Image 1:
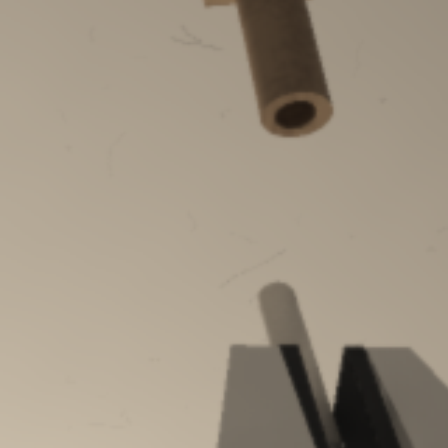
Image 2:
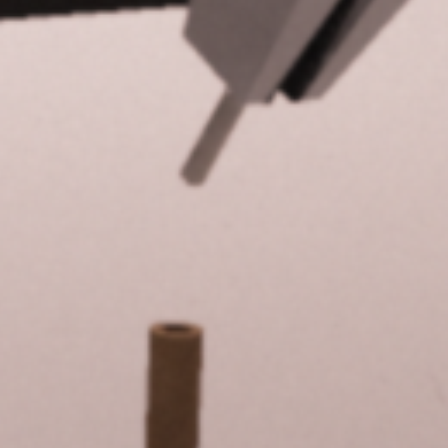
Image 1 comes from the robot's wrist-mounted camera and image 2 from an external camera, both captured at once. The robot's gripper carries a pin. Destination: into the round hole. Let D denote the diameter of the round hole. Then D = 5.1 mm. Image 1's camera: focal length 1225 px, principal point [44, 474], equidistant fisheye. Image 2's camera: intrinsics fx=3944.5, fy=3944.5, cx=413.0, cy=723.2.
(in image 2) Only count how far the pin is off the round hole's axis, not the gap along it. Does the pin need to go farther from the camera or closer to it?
Closer to the camera, by 6.8 mm.
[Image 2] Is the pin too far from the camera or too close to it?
Too far from the camera, by 6.8 mm.
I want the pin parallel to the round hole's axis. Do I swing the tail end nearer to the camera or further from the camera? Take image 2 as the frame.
Further
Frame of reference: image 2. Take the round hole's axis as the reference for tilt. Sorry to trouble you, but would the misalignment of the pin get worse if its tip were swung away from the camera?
Yes
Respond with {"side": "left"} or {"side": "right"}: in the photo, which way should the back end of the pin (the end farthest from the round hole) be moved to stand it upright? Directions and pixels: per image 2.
{"side": "left"}
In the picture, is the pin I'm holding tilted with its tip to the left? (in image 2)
Yes
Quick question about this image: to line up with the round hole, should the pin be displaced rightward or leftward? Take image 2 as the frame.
It should be displaced leftward.
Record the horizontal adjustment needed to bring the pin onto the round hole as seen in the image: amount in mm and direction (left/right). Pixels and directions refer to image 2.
1.2 mm left
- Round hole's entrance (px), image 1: [296, 115]
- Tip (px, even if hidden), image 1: [275, 295]
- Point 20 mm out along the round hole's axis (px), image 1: [326, 255]
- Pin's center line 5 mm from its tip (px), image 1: [282, 319]
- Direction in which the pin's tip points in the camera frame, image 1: [0.00, -0.63, 0.77]
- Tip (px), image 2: [190, 180]
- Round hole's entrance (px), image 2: [176, 328]
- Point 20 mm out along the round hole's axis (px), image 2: [181, 207]
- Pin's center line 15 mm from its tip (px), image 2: [229, 108]
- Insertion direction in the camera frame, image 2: [-0.06, 0.93, 0.35]
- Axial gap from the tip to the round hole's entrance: 22.8 mm
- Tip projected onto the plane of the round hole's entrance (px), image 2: [184, 318]
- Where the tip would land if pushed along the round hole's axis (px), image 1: [246, 135]
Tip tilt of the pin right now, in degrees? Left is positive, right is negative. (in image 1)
+5°
